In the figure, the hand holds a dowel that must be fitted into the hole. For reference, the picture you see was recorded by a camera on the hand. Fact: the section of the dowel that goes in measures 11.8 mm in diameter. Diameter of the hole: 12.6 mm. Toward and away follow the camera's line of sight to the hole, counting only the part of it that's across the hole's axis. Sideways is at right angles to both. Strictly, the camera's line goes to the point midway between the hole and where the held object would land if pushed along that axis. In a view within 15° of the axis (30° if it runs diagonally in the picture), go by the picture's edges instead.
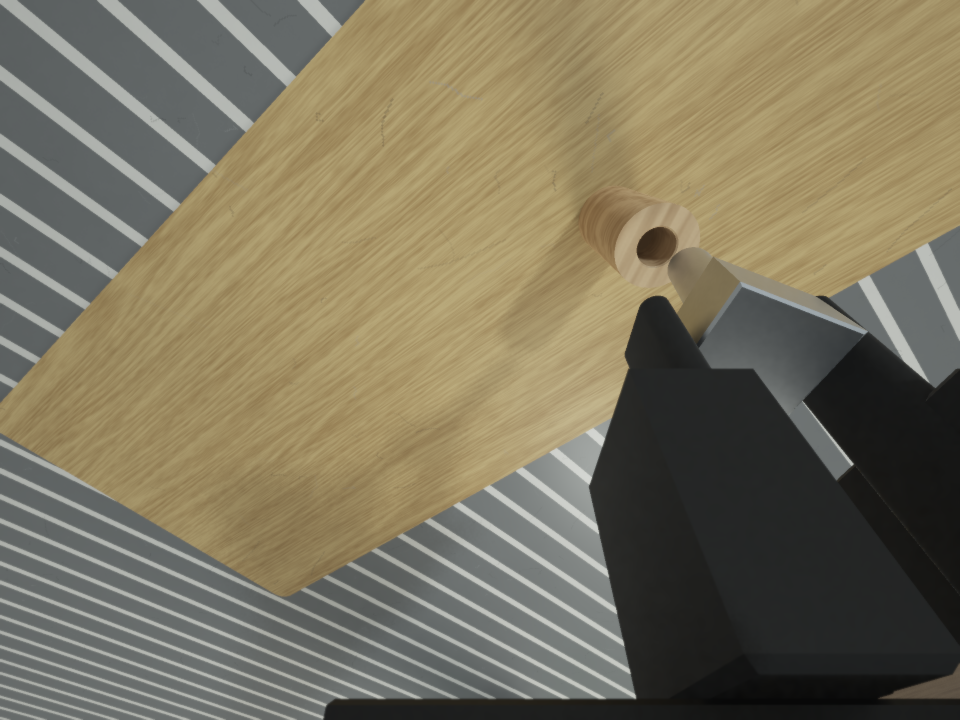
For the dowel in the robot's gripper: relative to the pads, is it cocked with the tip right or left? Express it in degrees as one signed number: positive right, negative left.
15

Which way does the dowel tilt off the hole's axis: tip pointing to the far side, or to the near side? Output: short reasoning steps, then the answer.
If it were straight, the dowel would be seen about 31° from end-on
It's seen about 18° from end-on
Its rear end leans 31 - 18 = 13° to the near side, so its tip points to the far side
So: far side

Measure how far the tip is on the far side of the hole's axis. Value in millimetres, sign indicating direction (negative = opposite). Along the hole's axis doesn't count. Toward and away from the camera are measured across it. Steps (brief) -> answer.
Tip at (689, 267), hole at (656, 247)
Gap along the axis ≈ 16.3 mm
Pushed straight in, it lands at (665, 253)
Its miss has a component of 10.8 px to the far side
Scale that way ≈ 2.83 px/mm
Offset = 10.8 / 2.83 = 3.8 mm
So: 3.8

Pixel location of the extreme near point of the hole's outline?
(641, 238)

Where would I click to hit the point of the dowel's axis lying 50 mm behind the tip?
(742, 336)

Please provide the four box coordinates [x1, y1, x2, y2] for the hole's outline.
[637, 227, 676, 266]

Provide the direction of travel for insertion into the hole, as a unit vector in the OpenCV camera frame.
[-0.01, -0.48, 0.88]

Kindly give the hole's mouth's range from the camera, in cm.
14.5 cm

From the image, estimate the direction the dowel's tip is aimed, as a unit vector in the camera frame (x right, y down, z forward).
[0.26, -0.45, 0.86]

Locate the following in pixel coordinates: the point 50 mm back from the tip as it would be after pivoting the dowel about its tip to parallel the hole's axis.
(819, 345)
